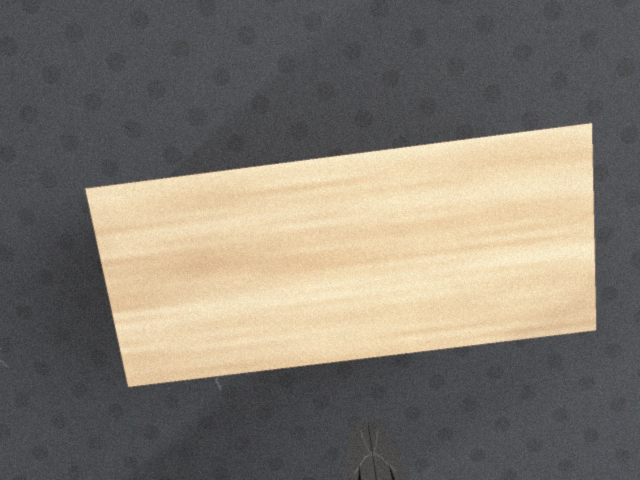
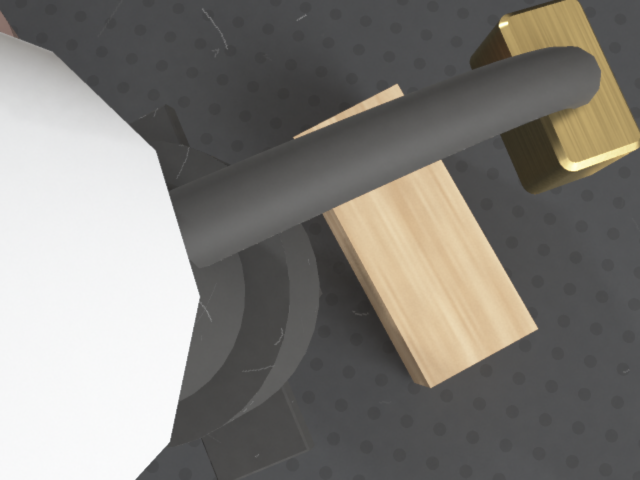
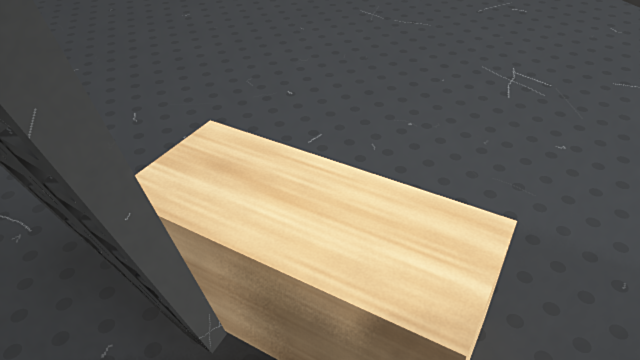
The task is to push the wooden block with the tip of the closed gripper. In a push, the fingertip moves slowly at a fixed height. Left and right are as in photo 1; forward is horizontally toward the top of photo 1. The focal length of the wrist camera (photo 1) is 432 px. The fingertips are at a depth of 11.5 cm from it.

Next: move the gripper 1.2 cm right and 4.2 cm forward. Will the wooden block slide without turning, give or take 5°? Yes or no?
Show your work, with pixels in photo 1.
The push goes from (367, 427) to (418, 274).
In photo 1, it goes mostly up.
The center of mass is at (342, 243). Projected to the push's height, it's at (347, 256).
The push's line passes right of the center of mass.
Pushing up, right of the center of mass, turns it counterclockwise.
Answer: No

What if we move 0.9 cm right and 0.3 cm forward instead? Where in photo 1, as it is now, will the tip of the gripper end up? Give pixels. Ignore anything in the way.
(402, 416)

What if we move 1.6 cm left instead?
(307, 427)

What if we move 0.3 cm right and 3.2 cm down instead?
(364, 370)

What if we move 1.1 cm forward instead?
(368, 388)
